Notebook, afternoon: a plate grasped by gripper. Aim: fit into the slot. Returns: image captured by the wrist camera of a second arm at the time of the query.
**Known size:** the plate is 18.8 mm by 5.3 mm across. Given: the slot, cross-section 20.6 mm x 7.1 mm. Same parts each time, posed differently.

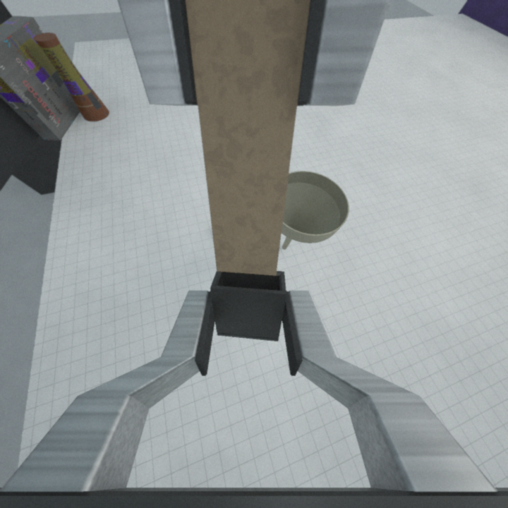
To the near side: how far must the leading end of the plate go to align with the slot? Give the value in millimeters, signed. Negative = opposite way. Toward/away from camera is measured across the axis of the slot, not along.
0.1
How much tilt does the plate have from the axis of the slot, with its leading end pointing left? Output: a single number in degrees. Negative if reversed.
0
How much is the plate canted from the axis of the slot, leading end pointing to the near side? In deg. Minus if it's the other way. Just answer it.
0
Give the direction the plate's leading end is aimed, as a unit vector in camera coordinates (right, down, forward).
[-0.01, 0.83, 0.55]

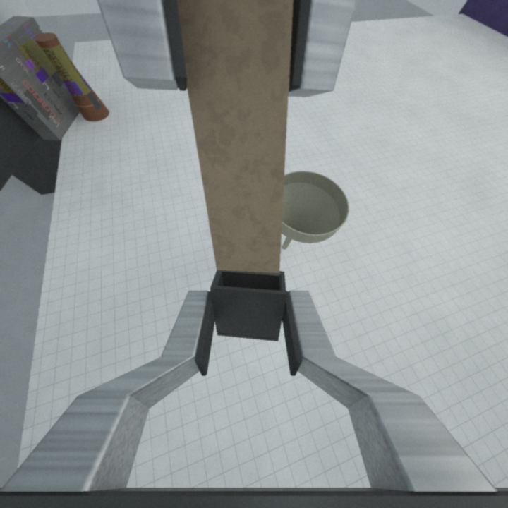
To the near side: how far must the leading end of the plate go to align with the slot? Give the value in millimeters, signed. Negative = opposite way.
-2.4
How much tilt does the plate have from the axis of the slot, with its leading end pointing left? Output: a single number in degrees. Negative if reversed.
-3
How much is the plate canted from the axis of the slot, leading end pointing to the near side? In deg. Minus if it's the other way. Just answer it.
4
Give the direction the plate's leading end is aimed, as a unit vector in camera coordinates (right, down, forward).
[0.04, 0.87, 0.49]
